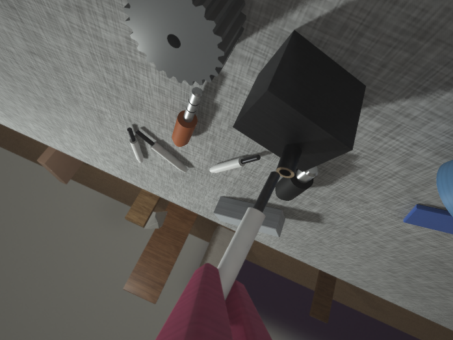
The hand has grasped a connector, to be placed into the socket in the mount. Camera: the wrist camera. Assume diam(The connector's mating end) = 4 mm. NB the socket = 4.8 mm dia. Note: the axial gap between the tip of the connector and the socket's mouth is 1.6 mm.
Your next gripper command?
Tilt the connector's back end 6 degrees right and 3 degrees toward the camera, pivoting on its tip. Shift the connector 3.2 mm right. Then guide it straight in.
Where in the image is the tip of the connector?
[276, 173]
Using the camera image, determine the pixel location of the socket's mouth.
[285, 172]
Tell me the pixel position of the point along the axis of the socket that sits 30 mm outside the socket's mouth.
[261, 243]
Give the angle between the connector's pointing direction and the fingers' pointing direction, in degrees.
44 degrees
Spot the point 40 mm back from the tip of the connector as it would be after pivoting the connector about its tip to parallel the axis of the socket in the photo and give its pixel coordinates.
[240, 273]
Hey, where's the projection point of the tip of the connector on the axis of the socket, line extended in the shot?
[283, 176]
